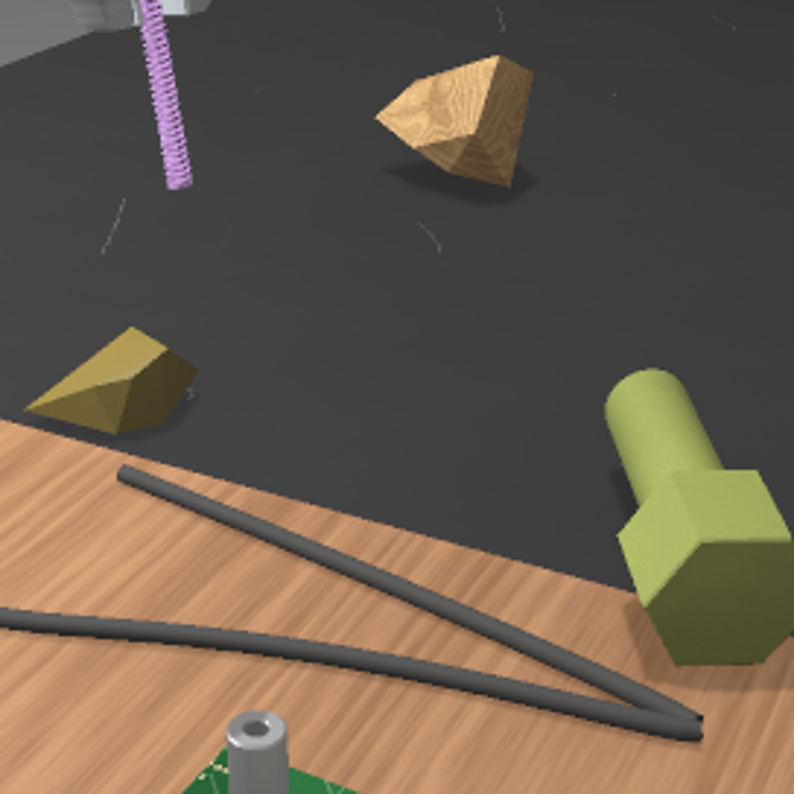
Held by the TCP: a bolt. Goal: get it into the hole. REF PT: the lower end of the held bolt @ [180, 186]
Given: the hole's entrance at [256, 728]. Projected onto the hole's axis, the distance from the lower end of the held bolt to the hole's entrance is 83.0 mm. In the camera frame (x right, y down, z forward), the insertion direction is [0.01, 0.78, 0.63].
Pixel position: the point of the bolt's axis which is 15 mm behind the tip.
[156, 44]

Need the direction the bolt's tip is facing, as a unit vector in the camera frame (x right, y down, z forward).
[0.13, 0.85, 0.52]

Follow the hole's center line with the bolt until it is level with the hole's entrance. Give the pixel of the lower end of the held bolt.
[217, 738]

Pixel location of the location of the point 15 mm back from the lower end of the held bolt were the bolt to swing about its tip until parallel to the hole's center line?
[171, 47]

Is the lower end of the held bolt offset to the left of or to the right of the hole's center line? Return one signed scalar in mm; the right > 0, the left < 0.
-6.0

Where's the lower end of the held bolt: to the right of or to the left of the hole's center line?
left

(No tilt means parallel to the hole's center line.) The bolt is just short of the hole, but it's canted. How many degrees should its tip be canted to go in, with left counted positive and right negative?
+6°

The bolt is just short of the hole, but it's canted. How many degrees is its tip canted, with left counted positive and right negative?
-6°

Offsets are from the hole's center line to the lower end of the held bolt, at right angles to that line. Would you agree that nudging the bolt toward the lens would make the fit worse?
Yes

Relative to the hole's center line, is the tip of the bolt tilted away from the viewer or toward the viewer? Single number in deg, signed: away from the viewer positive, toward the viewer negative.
-8

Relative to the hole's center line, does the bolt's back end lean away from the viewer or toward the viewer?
away

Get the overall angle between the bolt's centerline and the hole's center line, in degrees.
10°
